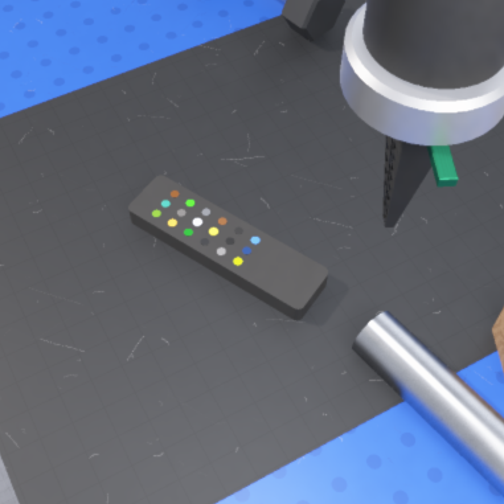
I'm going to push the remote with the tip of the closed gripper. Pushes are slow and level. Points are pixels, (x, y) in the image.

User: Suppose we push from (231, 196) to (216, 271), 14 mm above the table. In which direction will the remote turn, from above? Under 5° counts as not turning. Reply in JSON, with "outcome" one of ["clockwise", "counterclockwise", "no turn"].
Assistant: {"outcome": "counterclockwise"}
